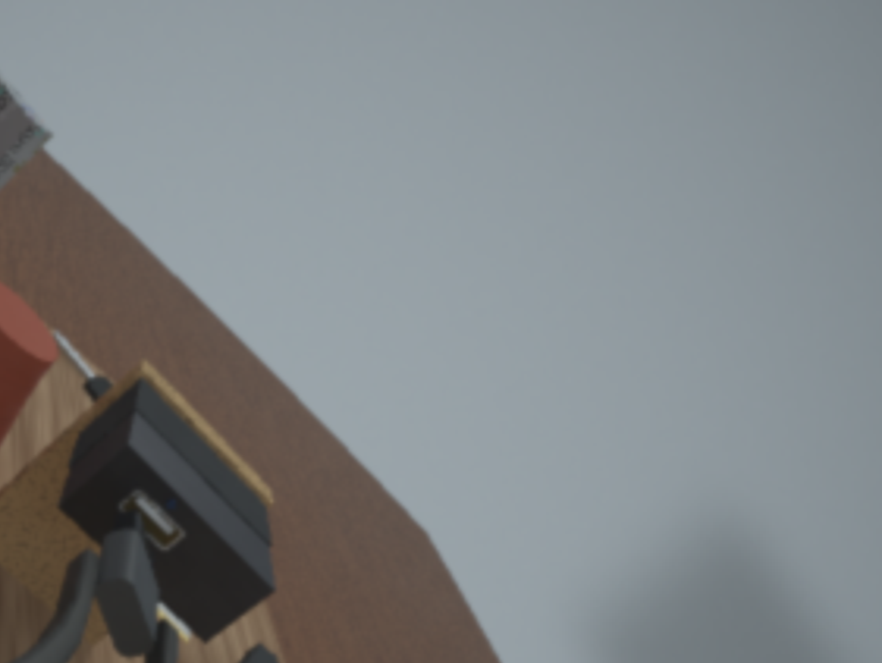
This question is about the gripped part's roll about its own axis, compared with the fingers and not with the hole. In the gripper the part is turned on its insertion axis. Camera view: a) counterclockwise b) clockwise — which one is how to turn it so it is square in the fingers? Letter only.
a

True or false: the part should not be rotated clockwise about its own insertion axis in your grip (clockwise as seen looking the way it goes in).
True

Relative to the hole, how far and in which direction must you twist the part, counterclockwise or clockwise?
Twist it 27° counterclockwise.

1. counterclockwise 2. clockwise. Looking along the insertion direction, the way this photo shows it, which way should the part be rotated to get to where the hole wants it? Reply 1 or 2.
1

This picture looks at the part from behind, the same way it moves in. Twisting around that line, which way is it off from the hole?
Clockwise.

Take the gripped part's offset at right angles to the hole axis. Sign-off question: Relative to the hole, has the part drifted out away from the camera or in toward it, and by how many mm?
Out away from the camera, 3.0 mm

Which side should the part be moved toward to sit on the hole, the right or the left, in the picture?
right

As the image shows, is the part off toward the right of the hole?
No

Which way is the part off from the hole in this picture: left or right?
left
